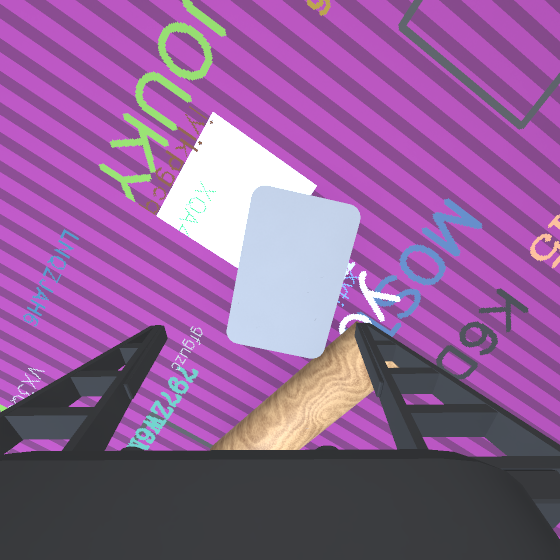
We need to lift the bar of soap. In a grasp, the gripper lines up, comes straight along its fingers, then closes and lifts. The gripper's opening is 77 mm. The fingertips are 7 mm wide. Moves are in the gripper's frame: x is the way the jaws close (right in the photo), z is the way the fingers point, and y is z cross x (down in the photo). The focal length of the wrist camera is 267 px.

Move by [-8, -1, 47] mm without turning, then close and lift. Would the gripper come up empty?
Yes
